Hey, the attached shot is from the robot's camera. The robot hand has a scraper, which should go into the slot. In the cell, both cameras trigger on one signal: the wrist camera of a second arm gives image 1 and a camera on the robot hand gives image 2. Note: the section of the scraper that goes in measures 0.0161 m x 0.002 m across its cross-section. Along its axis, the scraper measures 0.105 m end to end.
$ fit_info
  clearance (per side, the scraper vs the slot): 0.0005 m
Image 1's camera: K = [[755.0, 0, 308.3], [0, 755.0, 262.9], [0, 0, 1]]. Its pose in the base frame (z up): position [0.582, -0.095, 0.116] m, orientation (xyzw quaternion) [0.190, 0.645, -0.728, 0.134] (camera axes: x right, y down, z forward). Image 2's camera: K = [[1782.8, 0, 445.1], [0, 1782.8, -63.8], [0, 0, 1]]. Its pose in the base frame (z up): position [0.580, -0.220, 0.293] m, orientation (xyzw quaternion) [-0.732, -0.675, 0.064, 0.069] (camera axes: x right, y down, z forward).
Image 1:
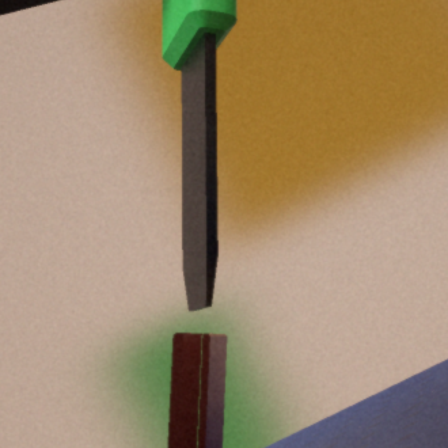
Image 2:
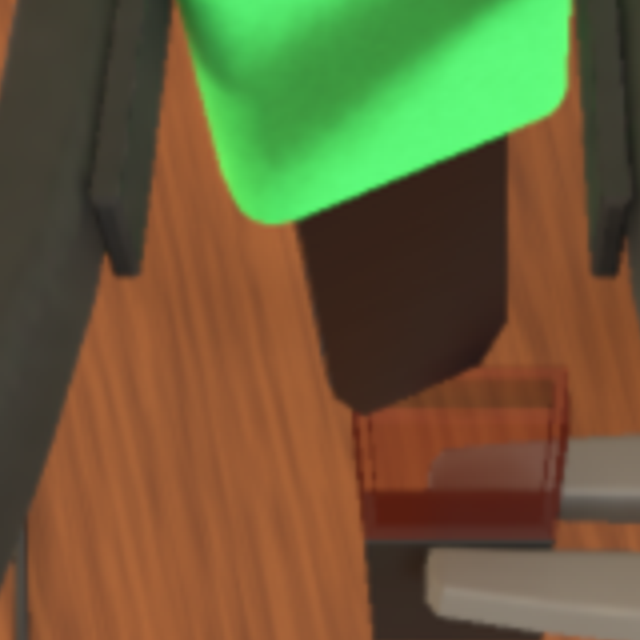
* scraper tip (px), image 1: (199, 309)
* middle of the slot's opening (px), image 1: (202, 333)
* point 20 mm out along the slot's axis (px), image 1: (207, 211)
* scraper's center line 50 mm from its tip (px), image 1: (197, 25)
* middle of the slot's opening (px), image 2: (460, 393)
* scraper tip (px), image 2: (420, 386)
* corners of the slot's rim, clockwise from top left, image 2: (367, 378), (553, 378), (554, 408), (367, 408)
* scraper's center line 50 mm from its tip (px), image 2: (391, 96)
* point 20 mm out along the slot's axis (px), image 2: (462, 288)
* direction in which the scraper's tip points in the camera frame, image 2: [0.03, 0.59, 0.81]
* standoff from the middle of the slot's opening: 4 mm
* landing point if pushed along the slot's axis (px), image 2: (421, 406)
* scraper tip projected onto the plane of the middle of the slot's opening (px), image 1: (198, 333)

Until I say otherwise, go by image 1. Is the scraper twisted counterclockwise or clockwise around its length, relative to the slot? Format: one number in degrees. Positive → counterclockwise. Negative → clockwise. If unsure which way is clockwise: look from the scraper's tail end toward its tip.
24.4

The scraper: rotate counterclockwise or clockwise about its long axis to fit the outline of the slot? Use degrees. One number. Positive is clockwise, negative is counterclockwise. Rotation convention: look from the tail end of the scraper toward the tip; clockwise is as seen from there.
24.4

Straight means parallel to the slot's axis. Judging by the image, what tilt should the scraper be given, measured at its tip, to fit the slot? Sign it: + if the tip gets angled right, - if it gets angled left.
-3.0°

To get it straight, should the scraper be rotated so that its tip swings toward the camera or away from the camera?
Away from the camera

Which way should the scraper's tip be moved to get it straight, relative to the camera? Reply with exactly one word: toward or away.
away

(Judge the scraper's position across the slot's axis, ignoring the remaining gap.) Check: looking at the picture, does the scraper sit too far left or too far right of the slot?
Too far left

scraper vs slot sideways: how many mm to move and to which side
1 mm, right

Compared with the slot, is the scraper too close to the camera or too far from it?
Too far

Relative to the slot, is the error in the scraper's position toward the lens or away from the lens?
Away from the lens

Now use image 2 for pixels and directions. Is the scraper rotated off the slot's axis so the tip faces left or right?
right
